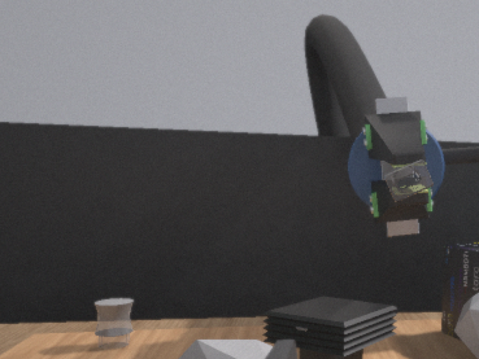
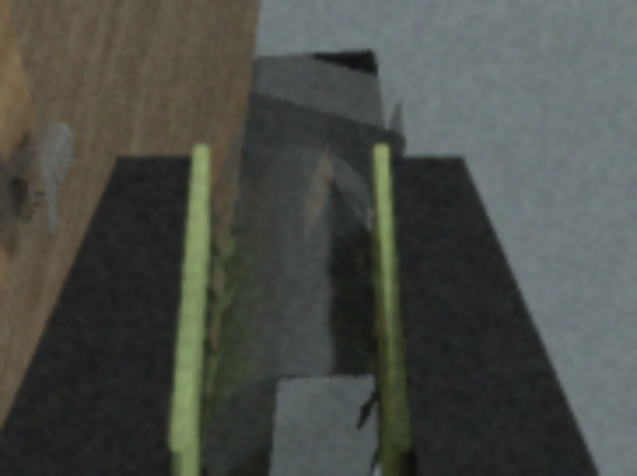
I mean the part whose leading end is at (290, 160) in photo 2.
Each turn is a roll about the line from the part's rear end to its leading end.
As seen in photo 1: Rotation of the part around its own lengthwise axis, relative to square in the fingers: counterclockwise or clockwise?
counterclockwise
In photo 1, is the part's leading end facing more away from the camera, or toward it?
toward
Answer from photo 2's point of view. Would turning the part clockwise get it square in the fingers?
no
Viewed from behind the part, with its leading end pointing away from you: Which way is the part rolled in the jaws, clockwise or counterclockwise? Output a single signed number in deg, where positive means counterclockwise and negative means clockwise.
-18
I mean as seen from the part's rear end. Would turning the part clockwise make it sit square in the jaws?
no
